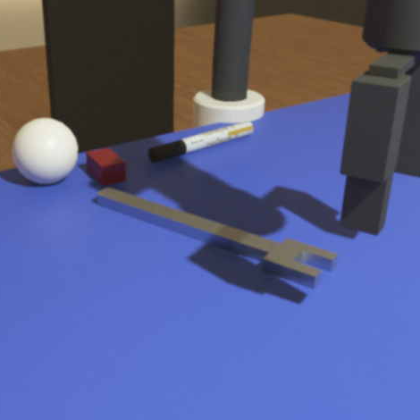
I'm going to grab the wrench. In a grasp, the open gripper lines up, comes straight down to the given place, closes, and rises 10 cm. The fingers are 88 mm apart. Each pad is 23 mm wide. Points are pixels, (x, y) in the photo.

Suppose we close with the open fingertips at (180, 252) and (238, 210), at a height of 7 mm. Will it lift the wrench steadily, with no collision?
Yes.
